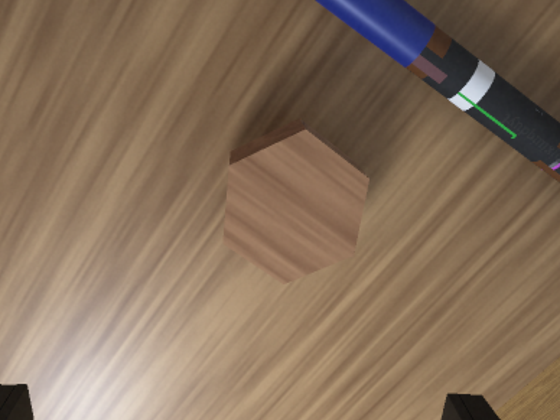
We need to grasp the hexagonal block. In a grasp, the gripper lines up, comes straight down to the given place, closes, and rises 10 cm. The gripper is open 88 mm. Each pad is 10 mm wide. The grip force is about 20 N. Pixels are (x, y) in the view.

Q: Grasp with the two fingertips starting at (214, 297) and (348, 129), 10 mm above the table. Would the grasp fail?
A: No
